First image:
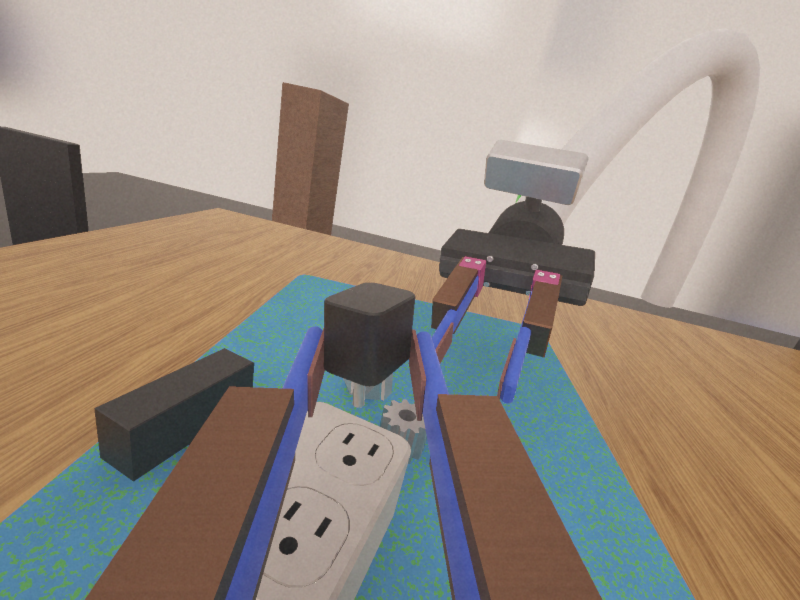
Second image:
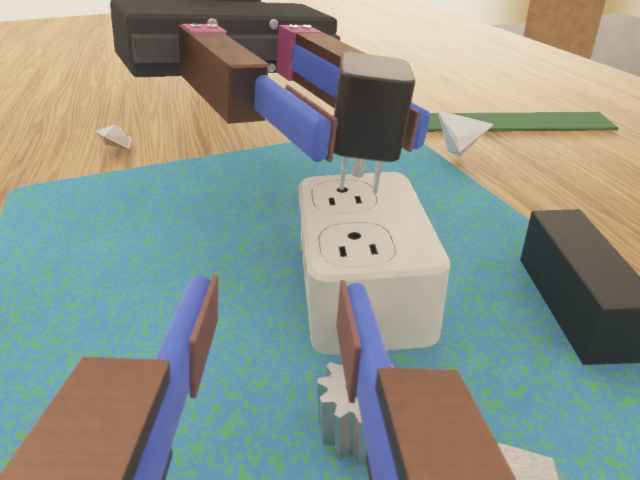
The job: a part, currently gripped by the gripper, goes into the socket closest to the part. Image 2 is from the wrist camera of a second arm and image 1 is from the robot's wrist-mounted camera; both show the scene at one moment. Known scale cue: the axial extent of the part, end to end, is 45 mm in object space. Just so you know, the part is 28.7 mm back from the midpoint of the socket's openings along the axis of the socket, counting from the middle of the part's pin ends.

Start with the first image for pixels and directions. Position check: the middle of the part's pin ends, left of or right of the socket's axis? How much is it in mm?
0 mm

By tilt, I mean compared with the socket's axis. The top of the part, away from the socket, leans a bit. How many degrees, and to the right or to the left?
7° to the left

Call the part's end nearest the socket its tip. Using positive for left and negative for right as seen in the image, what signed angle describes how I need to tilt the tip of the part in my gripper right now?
7°

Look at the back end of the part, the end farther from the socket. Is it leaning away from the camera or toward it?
Away

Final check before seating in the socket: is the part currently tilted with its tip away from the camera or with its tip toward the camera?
It is tilted with its tip 3° toward the camera.

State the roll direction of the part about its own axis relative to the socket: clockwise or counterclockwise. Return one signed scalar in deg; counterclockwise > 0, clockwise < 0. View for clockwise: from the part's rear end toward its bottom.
-8

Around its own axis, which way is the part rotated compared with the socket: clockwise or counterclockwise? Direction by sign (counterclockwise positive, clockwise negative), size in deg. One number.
-8
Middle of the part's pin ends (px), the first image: [366, 398]
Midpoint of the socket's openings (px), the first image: [355, 451]
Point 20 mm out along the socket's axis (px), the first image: [363, 415]
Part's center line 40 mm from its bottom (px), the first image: [371, 307]
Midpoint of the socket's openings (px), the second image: [356, 243]
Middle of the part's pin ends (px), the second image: [357, 182]
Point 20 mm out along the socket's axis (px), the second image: [357, 201]
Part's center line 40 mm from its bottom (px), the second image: [374, 78]
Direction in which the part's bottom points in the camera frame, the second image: [-0.11, 0.83, 0.54]
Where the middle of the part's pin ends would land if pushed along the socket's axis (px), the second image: [356, 243]
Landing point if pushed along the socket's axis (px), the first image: [355, 451]
